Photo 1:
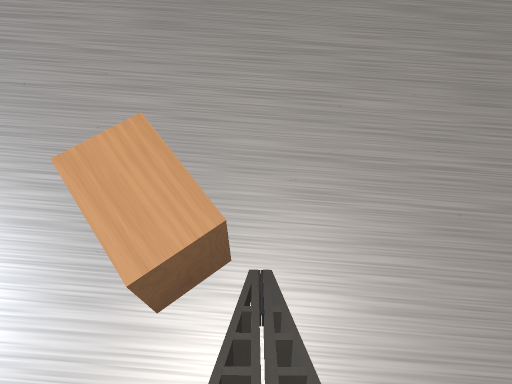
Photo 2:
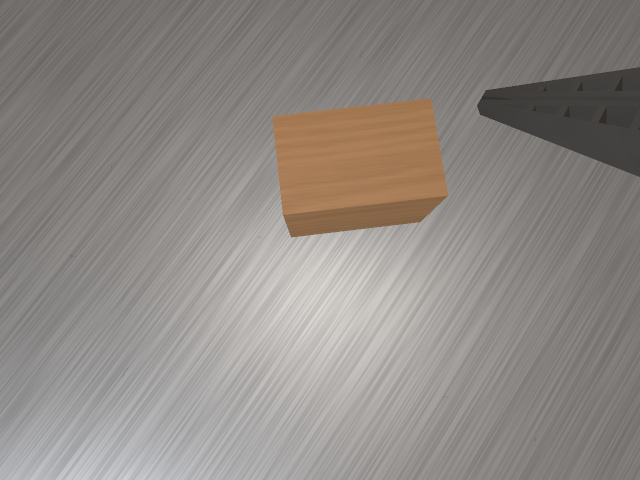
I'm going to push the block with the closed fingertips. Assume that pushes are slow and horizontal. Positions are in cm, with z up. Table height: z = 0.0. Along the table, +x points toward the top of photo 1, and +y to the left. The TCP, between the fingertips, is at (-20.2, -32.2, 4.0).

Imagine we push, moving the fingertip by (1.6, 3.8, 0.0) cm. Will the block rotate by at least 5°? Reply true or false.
true

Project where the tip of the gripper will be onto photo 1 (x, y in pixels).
(153, 231)

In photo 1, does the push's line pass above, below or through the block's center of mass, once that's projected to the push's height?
Below it

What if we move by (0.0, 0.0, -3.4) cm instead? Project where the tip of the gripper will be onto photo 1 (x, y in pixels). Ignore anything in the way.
(257, 298)

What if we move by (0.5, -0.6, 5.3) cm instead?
(295, 188)

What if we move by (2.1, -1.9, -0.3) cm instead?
(310, 224)
